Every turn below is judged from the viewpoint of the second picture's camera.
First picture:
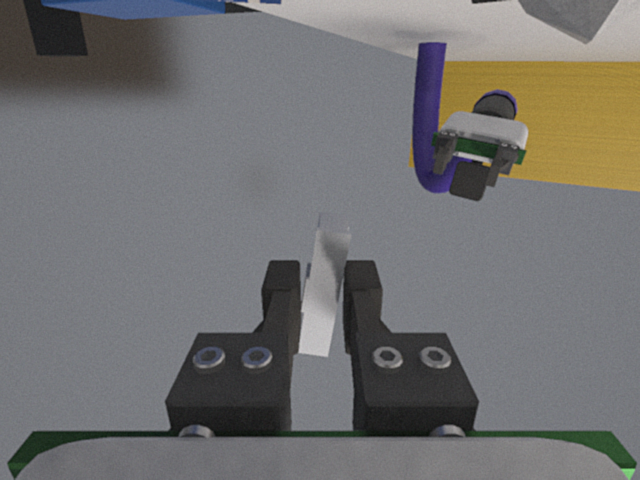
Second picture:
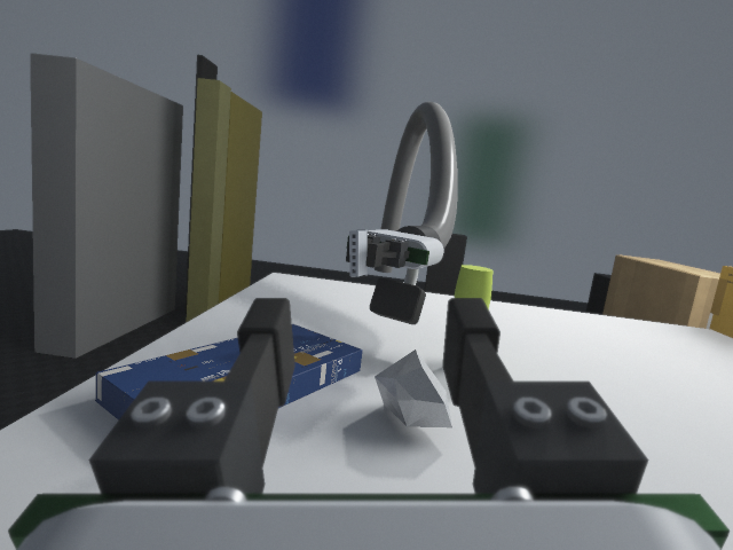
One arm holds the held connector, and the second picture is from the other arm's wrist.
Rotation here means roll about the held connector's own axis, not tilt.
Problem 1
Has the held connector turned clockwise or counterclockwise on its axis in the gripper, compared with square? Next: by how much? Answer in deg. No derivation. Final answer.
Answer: counterclockwise, 8°

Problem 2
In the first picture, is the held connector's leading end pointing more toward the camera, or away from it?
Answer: away

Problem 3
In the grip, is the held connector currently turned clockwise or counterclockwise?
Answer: counterclockwise
